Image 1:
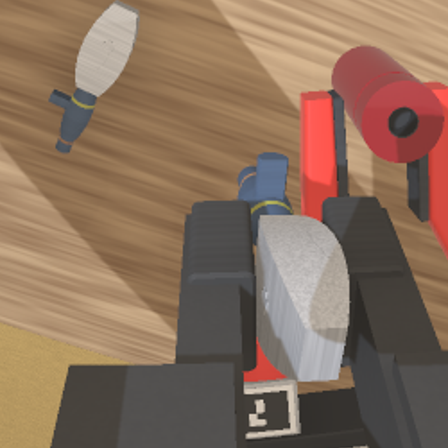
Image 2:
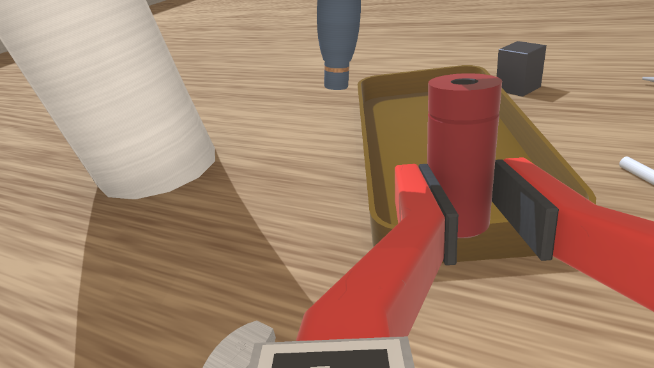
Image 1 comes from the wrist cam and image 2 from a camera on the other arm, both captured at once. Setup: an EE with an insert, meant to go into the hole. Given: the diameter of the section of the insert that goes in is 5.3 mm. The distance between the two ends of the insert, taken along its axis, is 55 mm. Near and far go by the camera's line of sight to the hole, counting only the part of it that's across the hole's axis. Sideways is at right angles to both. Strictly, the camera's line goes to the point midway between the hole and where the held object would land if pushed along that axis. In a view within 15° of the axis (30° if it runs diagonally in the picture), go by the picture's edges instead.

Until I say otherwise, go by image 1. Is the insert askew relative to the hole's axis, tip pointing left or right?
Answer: left
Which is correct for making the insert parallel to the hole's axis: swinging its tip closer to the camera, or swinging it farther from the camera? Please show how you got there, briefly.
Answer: Tip at (251, 178)
50 mm back along its center line: (313, 333)
If it were straight, that would be at (268, 325)
The difference has a component of 26.4 px farther from the camera
At about 6.88 px/mm, that's 26.4 / 6.88 = 3.8 mm
Its tail end leans asin(3.8 / 50) = 4° that way, so its tip points closer to the camera
Answer: farther
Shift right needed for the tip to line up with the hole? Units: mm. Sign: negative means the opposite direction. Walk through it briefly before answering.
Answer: Tip at (251, 178), hole at (403, 122)
Gap along the axis ≈ 2.9 mm
Pushed straight in, it lands at (250, 173)
Its miss has a component of 160.4 px left
Scale that way ≈ 5.26 px/mm
Offset = 160.4 / 5.26 = 30.5 mm
Answer: 30.5
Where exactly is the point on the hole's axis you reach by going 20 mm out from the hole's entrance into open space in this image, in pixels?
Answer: (432, 157)
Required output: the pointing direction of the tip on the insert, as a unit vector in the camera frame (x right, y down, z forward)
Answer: [-0.15, -0.40, 0.91]
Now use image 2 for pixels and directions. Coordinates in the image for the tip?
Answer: (336, 86)
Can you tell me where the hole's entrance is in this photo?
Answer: (464, 81)
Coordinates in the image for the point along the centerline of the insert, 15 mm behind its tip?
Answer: (338, 13)
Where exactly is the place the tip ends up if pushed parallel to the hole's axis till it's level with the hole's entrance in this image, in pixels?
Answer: (337, 100)
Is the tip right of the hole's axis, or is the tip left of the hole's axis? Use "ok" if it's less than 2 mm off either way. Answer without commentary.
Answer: left
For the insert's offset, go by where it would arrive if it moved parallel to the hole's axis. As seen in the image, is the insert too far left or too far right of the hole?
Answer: Too far left
